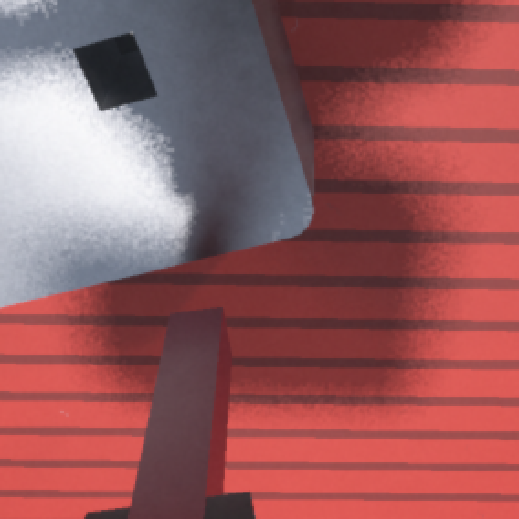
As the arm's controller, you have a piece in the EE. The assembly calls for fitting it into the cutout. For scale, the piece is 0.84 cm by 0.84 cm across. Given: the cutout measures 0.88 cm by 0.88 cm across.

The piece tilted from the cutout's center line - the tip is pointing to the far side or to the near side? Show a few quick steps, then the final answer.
If it were straight, the piece would be seen about 36° from end-on
It's seen about 24° from end-on
Its back end leans 36 - 24 = 12° to the near side, so its tip points to the far side
Final answer: far side
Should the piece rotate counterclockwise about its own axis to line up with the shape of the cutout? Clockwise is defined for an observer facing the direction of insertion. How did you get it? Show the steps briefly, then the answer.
Across its tip, its midline runs from [175, 338] to [227, 331]
Matched to the cutout, that would run from [176, 341] to [226, 327]
So it's rolled about 9° clockwise
Final answer: yes
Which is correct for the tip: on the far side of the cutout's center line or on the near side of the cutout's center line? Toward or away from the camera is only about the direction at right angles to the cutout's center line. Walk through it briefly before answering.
Tip at [201, 334], cutout at [115, 72]
Gap along the axis ≈ 8.3 mm
Pushed straight in, it lands at [206, 305]
Its miss has a component of 194.9 px to the far side
Scale that way ≈ 5.99 px/mm
Offset = 194.9 / 5.99 = 32.5 mm
Final answer: far side
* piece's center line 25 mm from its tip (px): [192, 408]
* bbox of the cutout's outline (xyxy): [72, 31, 158, 111]
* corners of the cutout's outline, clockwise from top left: [72, 49], [132, 31], [158, 95], [100, 111]
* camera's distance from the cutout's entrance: 15.1 cm
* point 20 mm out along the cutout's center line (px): [91, 138]
